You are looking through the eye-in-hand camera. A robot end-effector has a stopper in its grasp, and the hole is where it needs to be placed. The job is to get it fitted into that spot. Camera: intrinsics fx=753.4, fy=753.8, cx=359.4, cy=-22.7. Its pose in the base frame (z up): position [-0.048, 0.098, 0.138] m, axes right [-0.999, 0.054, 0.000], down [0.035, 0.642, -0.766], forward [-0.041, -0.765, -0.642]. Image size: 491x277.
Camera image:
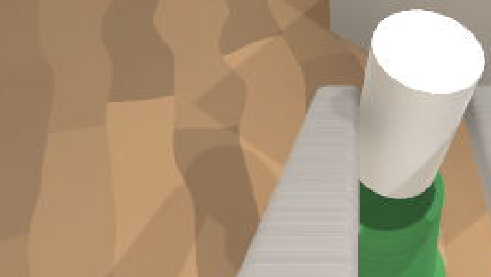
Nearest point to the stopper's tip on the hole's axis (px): (386, 171)
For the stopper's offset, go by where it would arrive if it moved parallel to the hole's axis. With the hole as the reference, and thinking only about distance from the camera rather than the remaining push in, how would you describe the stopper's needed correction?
Closer to the camera
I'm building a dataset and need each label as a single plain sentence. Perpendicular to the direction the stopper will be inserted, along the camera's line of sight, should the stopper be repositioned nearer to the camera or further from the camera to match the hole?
It should be repositioned nearer to the camera.
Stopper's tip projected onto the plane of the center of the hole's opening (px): (392, 175)
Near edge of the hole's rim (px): (383, 230)
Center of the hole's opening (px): (385, 186)
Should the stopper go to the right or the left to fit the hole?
It should go to the left.
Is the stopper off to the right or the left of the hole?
It's off to the right.
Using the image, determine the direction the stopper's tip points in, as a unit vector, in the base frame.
[0.16, -0.01, -0.99]
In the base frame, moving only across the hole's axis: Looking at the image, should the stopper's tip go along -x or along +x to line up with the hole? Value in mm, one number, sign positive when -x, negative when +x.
-1
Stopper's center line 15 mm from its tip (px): (414, 95)
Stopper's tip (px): (393, 160)
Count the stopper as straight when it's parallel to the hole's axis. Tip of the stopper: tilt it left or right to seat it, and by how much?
Right by 9°
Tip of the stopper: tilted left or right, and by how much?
Left by 9°
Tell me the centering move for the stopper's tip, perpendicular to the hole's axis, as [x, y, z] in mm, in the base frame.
[1.3, 1.9, 0.0]
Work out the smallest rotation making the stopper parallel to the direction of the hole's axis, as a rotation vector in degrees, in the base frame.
[1, 9, 0]
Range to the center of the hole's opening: 11.9 cm
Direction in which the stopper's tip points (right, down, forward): [-0.16, 0.76, 0.64]
